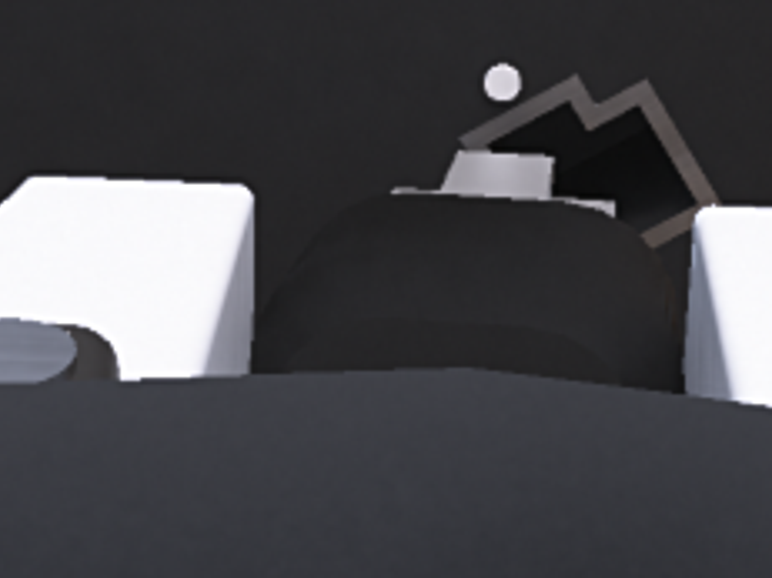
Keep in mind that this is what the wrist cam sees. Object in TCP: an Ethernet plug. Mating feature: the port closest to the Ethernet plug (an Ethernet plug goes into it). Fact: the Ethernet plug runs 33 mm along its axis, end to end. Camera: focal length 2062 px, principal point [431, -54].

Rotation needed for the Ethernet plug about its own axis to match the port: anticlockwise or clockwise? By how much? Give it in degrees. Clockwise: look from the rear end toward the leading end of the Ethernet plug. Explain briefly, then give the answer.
Across its leading end, its midline runs from [392, 248] to [611, 263]
Matched to the port, that would run from [406, 307] to [597, 203]
So it's rolled about 32° clockwise
So: 32 degrees anticlockwise
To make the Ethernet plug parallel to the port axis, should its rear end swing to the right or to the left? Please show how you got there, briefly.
Leading end at [501, 255]
20 mm back along its center line: [474, 358]
If it were straight, that would be at [499, 450]
The difference has a component of 21.1 px to the left
At about 23.06 px/mm, that's 21.1 / 23.06 = 0.9 mm
Its rear end leans asin(0.9 / 20) = 3° that way, so its leading end points to the right
So: Right
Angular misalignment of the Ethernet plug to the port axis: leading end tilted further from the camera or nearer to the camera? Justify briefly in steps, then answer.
If it were straight, the Ethernet plug would be seen about 25° from end-on
It's seen about 13° from end-on
Its rear end leans 25 - 13 = 12° nearer to the camera, so its leading end points further from the camera
So: Further
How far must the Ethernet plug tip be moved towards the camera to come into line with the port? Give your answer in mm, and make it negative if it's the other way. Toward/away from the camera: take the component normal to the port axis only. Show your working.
Leading end at [501, 255], port at [576, 202]
Gap along the axis ≈ 10.3 mm
Pushed straight in, it lands at [501, 180]
Its miss has a component of 24.5 px nearer to the camera
Scale that way ≈ 16.07 px/mm
Offset = 24.5 / 16.07 = 1.5 mm
So: -1.5
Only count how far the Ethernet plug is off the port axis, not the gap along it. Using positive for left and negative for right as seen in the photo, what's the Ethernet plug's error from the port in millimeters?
+4.3 mm
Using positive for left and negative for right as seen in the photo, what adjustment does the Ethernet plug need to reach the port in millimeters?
-4.3 mm
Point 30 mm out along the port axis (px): [598, 476]
